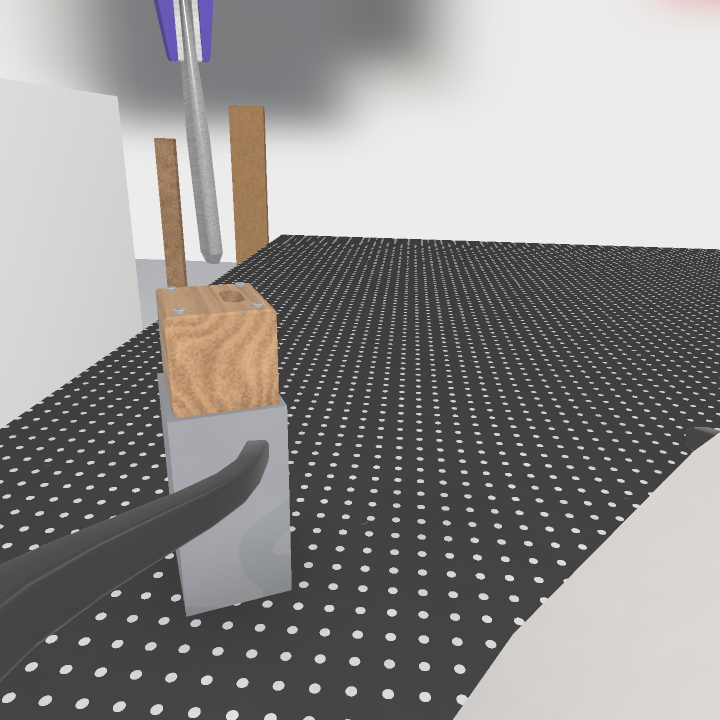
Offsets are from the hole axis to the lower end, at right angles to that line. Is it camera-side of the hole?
No.
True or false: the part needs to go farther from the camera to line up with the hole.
False
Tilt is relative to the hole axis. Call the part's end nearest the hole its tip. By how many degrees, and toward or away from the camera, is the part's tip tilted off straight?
3 degrees, toward the camera.
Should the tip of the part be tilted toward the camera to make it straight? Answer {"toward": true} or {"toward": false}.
{"toward": false}
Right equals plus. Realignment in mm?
6.4 mm
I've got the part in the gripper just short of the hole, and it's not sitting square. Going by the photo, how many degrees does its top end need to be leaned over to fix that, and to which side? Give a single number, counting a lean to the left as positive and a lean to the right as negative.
-3°
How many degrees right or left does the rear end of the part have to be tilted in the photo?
3° right.
